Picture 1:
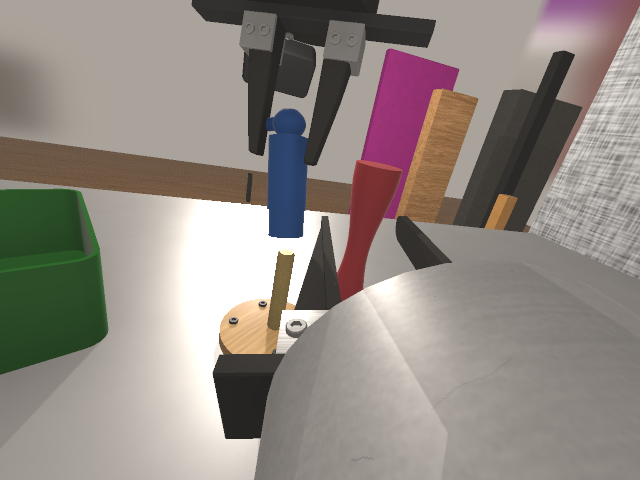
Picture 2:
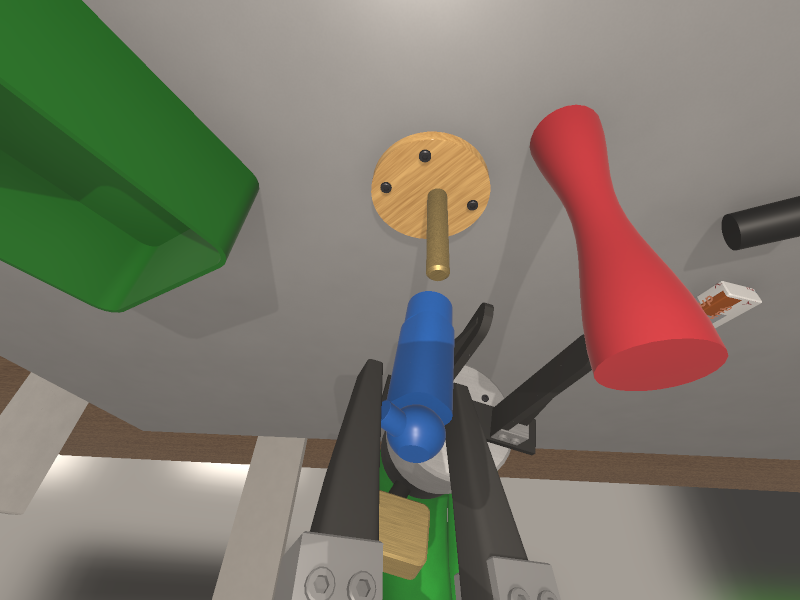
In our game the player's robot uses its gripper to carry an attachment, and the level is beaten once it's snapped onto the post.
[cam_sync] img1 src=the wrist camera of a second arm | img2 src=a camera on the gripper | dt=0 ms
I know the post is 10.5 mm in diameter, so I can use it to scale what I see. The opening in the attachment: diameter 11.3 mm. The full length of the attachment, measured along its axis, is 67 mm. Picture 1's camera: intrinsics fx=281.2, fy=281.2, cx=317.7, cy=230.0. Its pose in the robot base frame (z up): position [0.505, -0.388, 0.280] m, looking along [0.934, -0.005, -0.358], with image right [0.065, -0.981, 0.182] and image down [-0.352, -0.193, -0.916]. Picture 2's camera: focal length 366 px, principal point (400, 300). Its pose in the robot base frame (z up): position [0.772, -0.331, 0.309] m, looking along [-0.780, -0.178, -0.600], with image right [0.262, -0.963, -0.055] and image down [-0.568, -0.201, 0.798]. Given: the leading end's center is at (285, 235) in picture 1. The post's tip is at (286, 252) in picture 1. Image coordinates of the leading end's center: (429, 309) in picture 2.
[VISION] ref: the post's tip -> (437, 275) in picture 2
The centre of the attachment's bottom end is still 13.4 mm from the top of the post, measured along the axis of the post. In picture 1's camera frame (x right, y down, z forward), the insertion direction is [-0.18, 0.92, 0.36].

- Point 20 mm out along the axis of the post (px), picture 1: (291, 221)
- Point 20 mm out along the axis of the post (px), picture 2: (438, 312)
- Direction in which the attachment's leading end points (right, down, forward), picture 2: [0.13, -0.60, 0.79]
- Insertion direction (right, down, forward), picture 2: [0.06, -0.80, 0.60]
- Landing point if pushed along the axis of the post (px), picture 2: (430, 284)
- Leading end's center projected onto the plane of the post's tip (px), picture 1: (282, 256)
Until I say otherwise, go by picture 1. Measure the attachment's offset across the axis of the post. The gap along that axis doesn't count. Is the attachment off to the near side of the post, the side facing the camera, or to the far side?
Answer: near
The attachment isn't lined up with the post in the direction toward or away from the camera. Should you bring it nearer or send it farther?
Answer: Farther
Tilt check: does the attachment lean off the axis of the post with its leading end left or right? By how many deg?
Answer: Right, 7.0°
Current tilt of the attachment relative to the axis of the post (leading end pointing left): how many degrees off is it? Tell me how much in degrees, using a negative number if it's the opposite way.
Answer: -7.0
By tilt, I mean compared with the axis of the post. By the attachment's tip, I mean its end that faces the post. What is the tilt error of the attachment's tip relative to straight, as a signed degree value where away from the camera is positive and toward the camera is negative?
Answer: -14.8°
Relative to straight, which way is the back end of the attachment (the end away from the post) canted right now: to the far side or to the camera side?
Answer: Far side
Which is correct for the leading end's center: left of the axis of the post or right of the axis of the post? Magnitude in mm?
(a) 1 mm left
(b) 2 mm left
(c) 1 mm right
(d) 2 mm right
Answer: b
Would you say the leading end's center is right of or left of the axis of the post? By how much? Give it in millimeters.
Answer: Left, 2 mm
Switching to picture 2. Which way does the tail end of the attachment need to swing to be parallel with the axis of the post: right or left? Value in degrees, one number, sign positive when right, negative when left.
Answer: 3.5
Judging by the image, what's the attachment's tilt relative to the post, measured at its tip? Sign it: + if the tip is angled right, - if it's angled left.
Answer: 3.5°
